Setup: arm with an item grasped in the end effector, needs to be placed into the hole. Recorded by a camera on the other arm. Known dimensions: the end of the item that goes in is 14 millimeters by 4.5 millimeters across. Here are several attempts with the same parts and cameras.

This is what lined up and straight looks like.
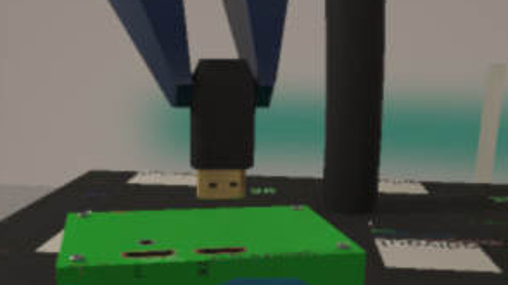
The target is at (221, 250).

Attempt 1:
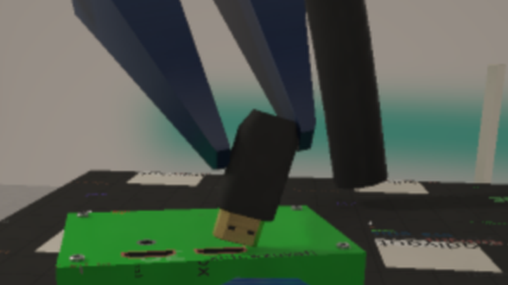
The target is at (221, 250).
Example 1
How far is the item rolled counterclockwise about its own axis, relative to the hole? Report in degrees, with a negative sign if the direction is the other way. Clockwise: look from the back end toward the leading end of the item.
3
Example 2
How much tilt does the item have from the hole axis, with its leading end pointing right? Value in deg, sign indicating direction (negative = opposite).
-16
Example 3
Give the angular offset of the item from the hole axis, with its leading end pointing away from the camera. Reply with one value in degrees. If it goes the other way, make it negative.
-4

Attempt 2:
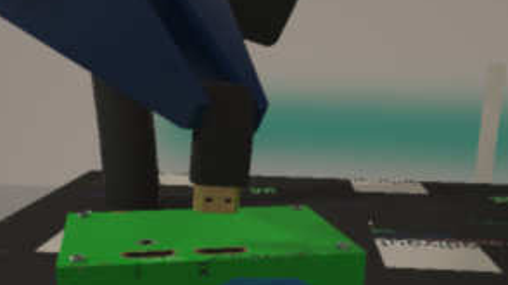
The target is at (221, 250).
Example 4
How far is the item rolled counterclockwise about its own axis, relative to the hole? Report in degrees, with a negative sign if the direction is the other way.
-1
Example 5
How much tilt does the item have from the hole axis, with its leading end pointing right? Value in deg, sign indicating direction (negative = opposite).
-4
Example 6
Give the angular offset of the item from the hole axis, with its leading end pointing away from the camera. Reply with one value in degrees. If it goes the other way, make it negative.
0

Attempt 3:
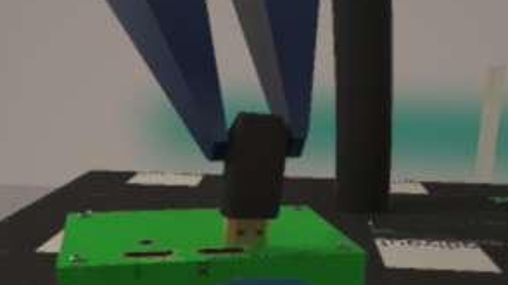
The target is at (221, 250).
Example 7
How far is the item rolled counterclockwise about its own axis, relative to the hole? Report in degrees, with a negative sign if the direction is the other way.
13
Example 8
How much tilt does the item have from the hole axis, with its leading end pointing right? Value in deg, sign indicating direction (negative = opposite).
-5
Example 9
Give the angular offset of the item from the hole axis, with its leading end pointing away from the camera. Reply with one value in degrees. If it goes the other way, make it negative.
-1

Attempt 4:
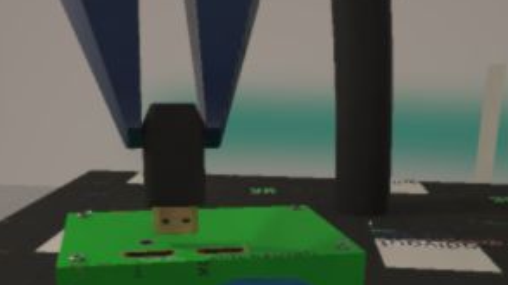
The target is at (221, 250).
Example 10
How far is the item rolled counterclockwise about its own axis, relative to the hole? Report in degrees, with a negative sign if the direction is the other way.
-3
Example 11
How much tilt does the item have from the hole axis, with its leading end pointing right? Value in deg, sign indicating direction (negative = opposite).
1
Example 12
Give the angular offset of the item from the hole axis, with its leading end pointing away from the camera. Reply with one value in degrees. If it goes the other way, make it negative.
-4

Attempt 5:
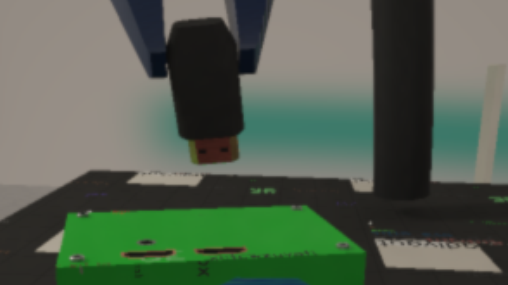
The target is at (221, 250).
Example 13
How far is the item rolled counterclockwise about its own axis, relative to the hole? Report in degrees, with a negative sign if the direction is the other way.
-12
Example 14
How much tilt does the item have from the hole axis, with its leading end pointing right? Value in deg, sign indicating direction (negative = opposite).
7
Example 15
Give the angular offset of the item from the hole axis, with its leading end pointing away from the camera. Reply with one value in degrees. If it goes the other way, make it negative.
17

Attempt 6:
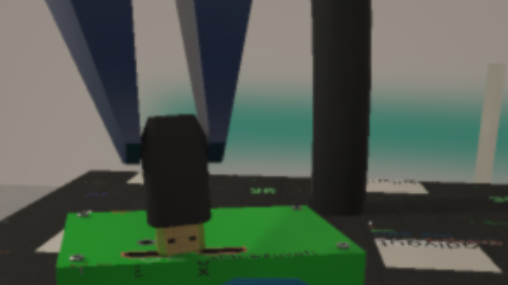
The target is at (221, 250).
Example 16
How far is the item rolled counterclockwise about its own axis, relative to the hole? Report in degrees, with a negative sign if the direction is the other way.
3
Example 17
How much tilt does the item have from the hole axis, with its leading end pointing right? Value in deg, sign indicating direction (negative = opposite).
4
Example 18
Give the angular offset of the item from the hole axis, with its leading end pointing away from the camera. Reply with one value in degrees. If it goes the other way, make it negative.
0

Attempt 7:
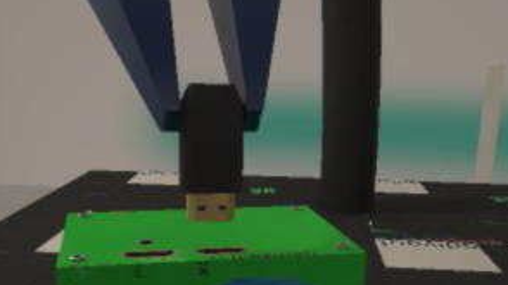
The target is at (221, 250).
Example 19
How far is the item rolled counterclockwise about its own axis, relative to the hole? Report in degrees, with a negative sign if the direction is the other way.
-2
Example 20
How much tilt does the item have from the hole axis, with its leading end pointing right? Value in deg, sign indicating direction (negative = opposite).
0
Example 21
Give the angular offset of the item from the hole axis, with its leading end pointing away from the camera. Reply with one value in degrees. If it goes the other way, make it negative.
0
